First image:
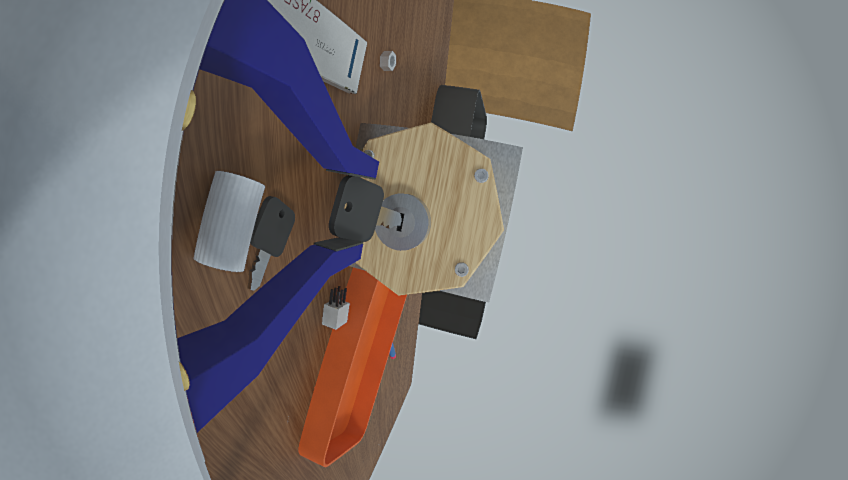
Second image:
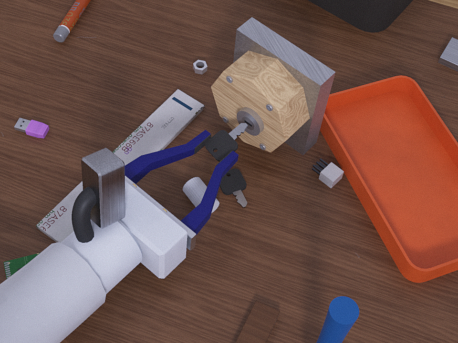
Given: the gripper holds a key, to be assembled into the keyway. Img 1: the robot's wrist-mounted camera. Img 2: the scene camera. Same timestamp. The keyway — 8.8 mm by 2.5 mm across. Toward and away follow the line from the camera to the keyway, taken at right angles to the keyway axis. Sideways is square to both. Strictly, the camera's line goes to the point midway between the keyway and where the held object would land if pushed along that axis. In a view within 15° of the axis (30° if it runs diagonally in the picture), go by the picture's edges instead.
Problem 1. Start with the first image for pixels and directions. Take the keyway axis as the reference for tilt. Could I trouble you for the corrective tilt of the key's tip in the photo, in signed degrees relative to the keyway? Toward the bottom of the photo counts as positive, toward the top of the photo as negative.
-15°
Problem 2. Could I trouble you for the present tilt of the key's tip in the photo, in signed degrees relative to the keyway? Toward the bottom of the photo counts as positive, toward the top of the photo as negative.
+15°
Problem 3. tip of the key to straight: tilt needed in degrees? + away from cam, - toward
+13°
